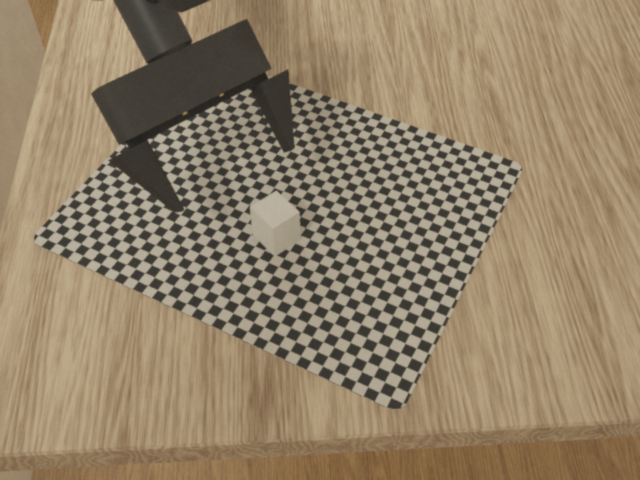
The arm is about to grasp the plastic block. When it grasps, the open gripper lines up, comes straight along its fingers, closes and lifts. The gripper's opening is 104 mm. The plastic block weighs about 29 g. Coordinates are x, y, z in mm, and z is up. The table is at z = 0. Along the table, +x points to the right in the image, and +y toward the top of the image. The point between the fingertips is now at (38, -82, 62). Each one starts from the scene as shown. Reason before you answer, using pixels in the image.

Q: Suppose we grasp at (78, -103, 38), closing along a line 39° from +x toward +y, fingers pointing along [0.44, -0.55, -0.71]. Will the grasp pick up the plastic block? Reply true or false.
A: Open fingertips: (232, 251) and (333, 190)
Their height above the table: 38 mm
Way in: clear.
The fingers overlap it by 7 mm from their tips.
Width at the pads: 27 mm
Once gripped, the pads press on it head-on.
Weight: about 29 g
Center of mass: (275, 223)
The pads can hold that.
Answer: true

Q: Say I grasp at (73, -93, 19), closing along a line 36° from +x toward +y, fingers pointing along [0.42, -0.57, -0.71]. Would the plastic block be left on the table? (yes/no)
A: Open fingertips: (228, 253) and (329, 198)
Their height above the table: 19 mm
Way in: clear.
The fingers overlap it by 27 mm from their tips.
Width at the pads: 28 mm
Once gripped, the pads press on it head-on.
Weight: about 29 g
Center of mass: (275, 223)
The pads can hold that.
Answer: no

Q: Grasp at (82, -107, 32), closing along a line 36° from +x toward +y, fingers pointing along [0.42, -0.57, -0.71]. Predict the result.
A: Open fingertips: (237, 256) and (340, 199)
Their height above the table: 32 mm
Way in: clear.
The fingers overlap it by 15 mm from their tips.
Width at the pads: 28 mm
Once gripped, the pads press on it head-on.
Weight: about 29 g
Center of mass: (275, 223)
The pads can hold that.
Answer: It's held firmly, and lifts cleanly.

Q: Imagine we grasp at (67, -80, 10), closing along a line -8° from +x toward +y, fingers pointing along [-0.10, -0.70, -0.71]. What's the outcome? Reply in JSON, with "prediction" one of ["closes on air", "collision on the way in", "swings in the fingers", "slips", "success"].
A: Open fingertips: (215, 213) and (333, 226)
Their height above the table: 10 mm
Way in: clear.
The fingers overlap it by 21 mm from their tips.
They meet a corner or a slope.
That's too steep for friction to hold.
Answer: {"prediction": "slips"}

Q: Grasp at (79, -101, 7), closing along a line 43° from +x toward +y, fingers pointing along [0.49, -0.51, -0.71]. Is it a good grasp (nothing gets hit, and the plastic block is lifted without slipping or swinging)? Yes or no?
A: Open fingertips: (240, 274) and (331, 209)
Their height above the table: 7 mm
Way in: clear.
The fingers overlap it by 42 mm from their tips.
Width at the pads: 27 mm
Once gripped, the pads press on it head-on.
Weight: about 29 g
Center of mass: (275, 223)
The pads can hold that.
Answer: Yes
